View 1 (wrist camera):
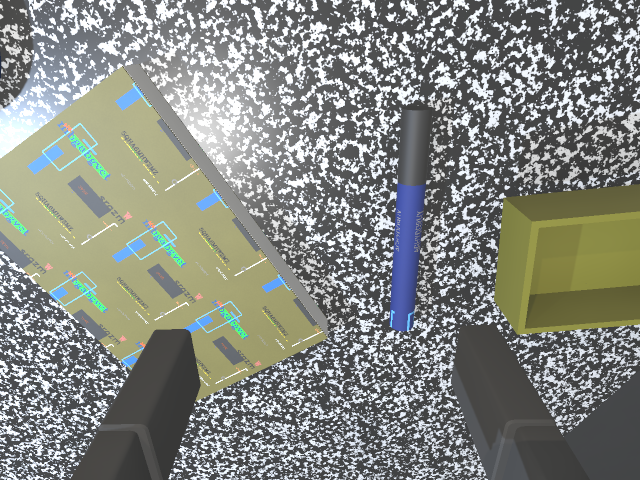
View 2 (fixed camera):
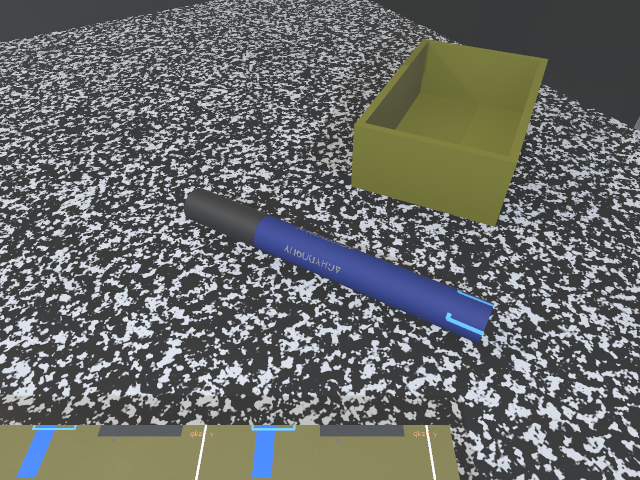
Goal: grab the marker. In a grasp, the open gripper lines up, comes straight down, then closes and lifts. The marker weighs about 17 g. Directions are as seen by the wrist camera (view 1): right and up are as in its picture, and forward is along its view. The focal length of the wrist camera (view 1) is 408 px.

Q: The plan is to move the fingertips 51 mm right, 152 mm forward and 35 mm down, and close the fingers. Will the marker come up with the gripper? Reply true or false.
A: false
